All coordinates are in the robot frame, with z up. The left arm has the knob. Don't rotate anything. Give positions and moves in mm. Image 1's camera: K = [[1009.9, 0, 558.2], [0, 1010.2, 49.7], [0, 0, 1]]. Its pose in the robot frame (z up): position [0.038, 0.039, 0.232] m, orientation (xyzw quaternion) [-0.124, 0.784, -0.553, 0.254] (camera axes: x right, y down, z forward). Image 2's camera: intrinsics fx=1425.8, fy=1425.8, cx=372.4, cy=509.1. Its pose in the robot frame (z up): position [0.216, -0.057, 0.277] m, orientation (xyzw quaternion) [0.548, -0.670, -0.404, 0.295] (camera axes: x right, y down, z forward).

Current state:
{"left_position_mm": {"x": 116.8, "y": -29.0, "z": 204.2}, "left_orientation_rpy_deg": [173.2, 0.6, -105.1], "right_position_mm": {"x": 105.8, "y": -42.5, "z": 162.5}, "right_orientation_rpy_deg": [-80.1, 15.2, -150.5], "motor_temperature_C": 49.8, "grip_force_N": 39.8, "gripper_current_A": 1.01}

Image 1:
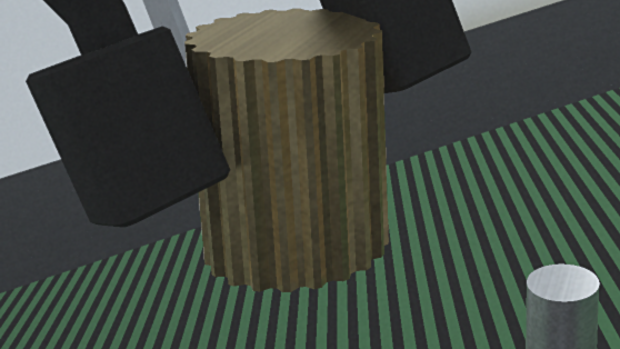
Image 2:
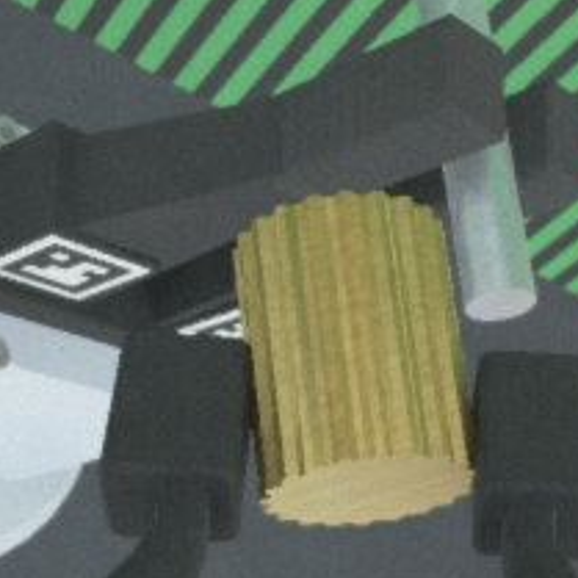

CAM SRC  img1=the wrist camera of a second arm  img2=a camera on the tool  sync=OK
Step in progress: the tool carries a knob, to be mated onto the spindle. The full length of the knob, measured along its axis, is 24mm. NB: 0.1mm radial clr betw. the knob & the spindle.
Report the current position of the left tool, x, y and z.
{"x": 116.8, "y": -29.0, "z": 204.2}

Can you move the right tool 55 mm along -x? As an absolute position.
{"x": 50.8, "y": -42.5, "z": 162.5}

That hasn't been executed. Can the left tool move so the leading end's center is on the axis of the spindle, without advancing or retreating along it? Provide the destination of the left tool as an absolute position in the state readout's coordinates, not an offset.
{"x": 92.0, "y": -40.4, "z": 196.1}
